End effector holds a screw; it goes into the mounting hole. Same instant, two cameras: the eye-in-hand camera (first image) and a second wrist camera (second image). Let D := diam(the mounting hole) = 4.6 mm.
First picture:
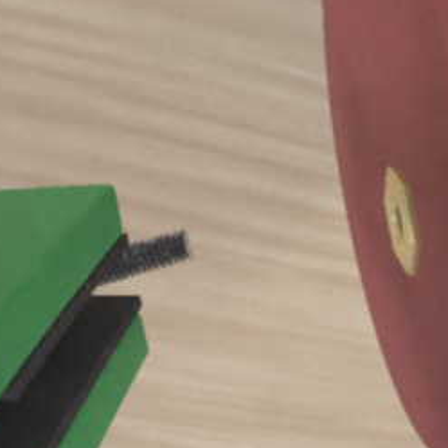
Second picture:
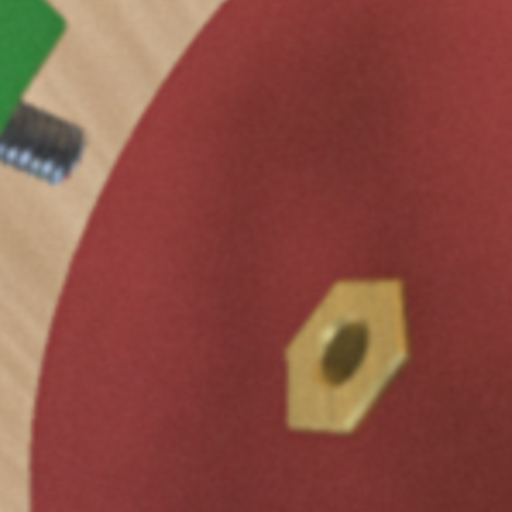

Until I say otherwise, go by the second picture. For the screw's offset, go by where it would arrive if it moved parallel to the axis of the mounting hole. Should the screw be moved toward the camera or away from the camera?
toward the camera

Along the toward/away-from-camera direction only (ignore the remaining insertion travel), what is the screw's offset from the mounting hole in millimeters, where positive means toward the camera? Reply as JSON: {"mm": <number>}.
{"mm": -2.9}

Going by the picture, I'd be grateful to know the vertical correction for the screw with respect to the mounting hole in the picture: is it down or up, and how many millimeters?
Down, 2.8 mm

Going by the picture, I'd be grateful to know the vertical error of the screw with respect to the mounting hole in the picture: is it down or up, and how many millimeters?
Up, 2.8 mm

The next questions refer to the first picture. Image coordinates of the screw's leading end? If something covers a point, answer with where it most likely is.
(189, 243)

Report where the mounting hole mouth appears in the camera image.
(396, 220)

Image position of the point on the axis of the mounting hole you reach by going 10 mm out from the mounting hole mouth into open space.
(305, 237)

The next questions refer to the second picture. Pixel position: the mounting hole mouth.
(340, 350)

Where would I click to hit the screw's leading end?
(68, 156)

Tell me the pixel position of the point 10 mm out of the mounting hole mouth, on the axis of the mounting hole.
(228, 293)

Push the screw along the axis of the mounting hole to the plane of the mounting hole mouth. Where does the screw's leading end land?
(337, 302)

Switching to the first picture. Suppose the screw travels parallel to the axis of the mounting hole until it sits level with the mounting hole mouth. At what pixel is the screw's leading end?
(387, 206)
